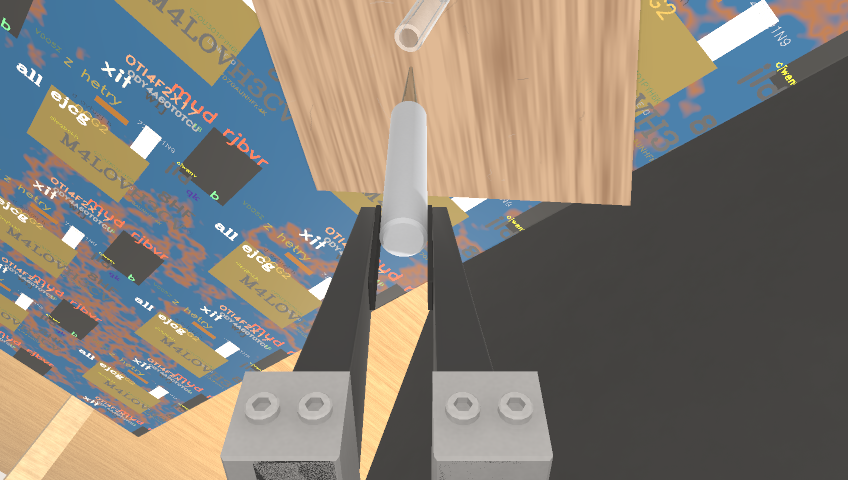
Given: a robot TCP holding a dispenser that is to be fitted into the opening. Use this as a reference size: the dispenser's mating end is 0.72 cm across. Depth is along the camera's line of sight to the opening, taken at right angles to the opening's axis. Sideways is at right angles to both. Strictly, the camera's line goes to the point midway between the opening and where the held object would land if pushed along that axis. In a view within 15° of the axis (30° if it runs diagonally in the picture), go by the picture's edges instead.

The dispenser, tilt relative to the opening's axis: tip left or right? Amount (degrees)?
10° left
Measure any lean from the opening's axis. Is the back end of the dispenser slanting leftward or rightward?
It slants rightward.
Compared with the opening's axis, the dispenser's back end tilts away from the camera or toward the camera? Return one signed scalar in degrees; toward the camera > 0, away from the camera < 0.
15
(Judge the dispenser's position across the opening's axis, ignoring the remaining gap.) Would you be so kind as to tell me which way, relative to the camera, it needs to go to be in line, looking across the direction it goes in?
Toward the camera
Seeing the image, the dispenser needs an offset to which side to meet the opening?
The left
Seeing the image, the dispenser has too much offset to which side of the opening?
The right
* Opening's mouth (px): (408, 38)
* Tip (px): (410, 68)
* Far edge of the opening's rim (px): (403, 45)
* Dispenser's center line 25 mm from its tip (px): (409, 92)
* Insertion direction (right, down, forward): [0.28, -0.66, 0.69]
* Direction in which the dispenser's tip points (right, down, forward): [0.00, -0.59, 0.81]
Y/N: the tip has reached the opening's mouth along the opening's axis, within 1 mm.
Yes
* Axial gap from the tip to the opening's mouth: 0.8 mm
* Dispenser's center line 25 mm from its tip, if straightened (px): (391, 99)
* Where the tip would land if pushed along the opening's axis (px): (411, 67)
